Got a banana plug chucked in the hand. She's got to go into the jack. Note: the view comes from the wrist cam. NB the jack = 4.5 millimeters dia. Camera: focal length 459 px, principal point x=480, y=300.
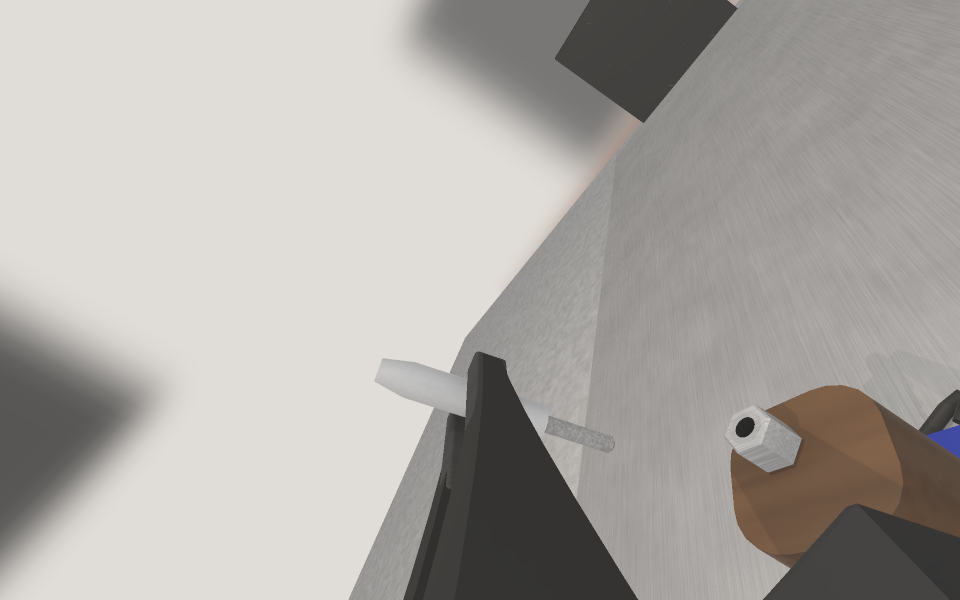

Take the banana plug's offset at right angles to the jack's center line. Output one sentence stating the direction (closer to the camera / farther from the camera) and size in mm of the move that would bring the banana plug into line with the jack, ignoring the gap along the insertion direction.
Move it 19 mm closer to the camera.

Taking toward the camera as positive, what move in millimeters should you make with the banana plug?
19 mm

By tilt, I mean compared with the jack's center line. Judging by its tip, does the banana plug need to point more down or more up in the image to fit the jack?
down

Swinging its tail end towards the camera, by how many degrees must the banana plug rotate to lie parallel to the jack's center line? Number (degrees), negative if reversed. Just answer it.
-1
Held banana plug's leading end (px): x=611, y=445
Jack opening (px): x=745, y=427
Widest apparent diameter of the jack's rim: 23 px
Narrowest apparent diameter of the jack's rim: 17 px
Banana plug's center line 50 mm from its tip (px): x=408, y=379
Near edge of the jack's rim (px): x=753, y=430
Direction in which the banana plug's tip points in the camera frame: [0.93, 0.33, 0.13]
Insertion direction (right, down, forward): [0.84, 0.53, 0.12]
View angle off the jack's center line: 51°
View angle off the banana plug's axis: 62°
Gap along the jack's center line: 11 mm
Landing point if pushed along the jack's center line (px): x=650, y=468
